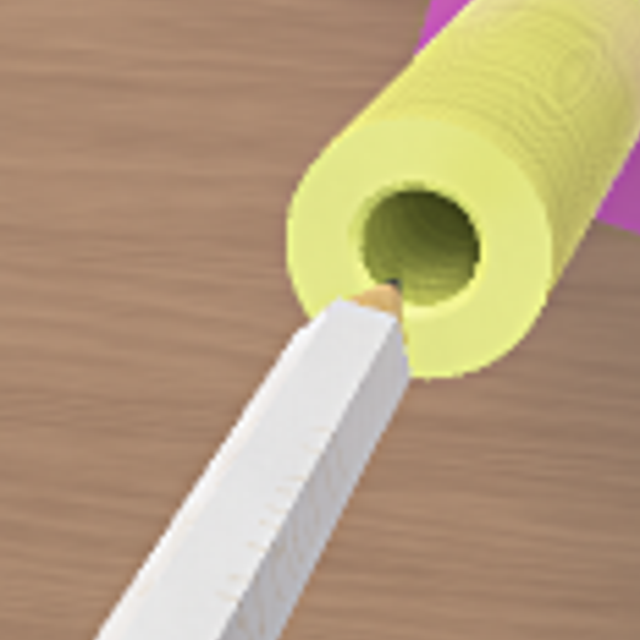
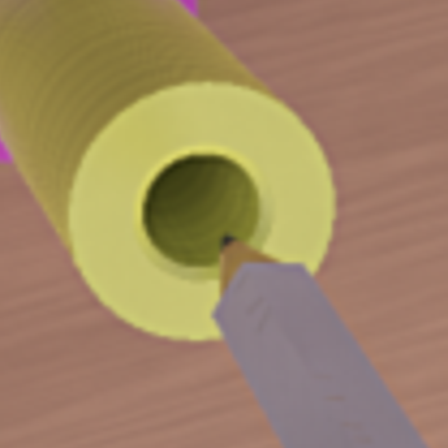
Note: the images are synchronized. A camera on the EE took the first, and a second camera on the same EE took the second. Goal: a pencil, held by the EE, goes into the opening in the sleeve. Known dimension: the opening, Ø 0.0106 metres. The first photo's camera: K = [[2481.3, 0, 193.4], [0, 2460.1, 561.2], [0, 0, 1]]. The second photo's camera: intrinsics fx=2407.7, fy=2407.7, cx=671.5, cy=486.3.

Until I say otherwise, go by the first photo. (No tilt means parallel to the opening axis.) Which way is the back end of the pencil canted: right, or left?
It's canted right.
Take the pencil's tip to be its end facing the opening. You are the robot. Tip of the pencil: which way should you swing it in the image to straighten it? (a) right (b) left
a
